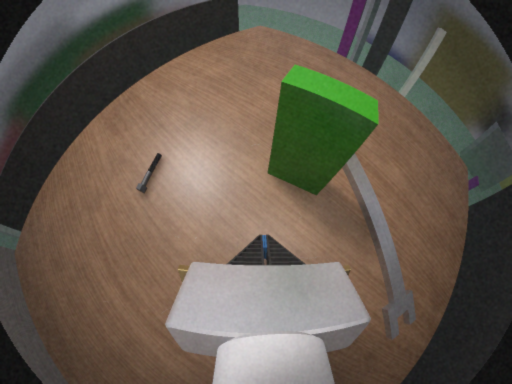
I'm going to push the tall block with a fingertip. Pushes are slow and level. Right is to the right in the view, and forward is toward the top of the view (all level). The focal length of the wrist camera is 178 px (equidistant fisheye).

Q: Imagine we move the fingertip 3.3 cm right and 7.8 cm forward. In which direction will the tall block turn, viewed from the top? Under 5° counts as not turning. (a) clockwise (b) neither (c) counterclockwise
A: a

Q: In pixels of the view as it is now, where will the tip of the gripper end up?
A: [292, 169]

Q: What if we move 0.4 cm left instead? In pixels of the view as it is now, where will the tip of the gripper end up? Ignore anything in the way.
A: [259, 240]

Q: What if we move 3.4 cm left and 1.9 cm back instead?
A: [228, 258]

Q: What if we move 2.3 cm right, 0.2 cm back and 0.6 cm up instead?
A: [287, 241]
